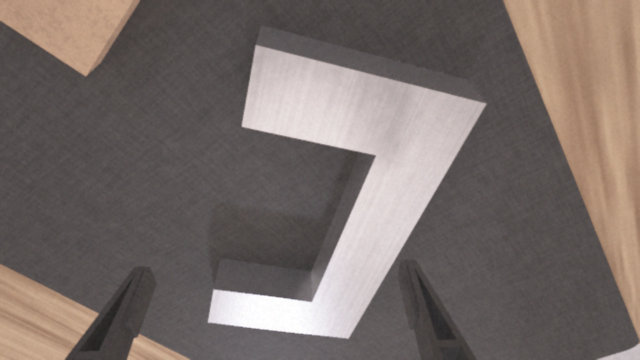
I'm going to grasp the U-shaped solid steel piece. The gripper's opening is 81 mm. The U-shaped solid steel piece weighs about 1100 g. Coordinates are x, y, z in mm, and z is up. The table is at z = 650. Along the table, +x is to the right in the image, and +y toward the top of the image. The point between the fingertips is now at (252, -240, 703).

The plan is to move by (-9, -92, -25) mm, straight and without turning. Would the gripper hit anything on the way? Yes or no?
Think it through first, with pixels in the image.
Path of the gripper's tip: (277, 271) to (274, 346)
Height above the table: 53 mm to 29 mm
Nothing is in the way.
Answer: No

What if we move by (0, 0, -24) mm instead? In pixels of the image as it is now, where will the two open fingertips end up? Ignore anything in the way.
(173, 223) and (386, 218)

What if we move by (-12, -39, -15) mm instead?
(159, 306) and (352, 301)

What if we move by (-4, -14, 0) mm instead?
(152, 300) and (381, 294)

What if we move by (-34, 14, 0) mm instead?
(28, 249) and (295, 242)
